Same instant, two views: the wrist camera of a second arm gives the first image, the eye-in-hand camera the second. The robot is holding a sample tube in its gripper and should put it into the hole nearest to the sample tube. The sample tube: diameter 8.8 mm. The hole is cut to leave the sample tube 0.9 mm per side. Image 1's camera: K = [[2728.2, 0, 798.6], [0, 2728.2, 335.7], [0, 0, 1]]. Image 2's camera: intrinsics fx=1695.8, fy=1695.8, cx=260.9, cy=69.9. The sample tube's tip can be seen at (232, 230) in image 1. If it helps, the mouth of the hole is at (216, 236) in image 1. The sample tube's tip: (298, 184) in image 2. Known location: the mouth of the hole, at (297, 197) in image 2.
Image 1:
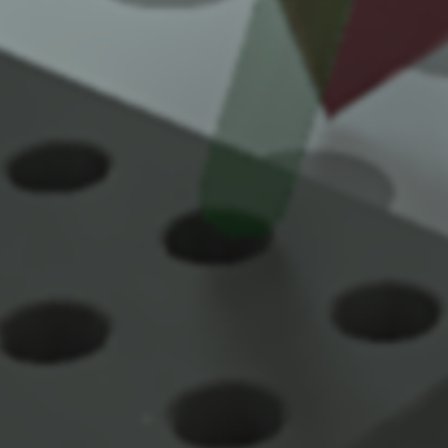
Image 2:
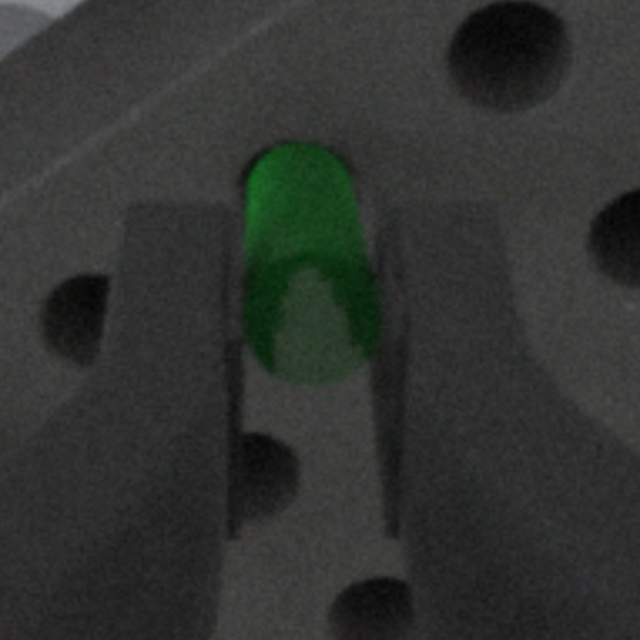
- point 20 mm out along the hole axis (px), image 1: (204, 59)
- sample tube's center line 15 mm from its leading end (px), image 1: (272, 100)
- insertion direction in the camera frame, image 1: [-0.06, 0.83, 0.55]
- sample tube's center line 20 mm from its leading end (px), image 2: (304, 238)
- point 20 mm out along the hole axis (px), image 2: (302, 330)
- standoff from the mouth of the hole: 0.0 cm
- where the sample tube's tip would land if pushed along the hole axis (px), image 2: (298, 181)
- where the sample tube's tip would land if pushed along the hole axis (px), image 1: (232, 234)
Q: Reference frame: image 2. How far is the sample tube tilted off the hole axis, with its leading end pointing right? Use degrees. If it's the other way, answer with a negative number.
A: -1
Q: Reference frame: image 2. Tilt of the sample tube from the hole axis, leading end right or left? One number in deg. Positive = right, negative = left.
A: -1
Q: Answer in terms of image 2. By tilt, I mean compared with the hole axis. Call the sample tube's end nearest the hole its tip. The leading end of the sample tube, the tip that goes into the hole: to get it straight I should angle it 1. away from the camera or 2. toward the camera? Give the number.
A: 2
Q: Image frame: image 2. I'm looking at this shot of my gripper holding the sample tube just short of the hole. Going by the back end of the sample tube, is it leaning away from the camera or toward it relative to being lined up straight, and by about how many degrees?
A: Toward the camera, 18°
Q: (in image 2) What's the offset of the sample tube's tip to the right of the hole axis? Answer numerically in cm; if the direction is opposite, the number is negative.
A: 0.0
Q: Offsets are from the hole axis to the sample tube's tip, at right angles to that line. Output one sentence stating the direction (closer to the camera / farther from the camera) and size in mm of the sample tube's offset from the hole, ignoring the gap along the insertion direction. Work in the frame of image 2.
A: The sample tube is 2 mm closer to the camera.
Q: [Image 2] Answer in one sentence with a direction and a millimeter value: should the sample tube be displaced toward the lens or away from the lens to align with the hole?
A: It should be displaced 2 mm away from the lens.
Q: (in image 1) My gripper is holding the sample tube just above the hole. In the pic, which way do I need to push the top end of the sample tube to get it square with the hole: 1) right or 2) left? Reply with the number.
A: 2
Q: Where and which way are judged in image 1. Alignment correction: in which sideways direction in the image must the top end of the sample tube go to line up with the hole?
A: Left
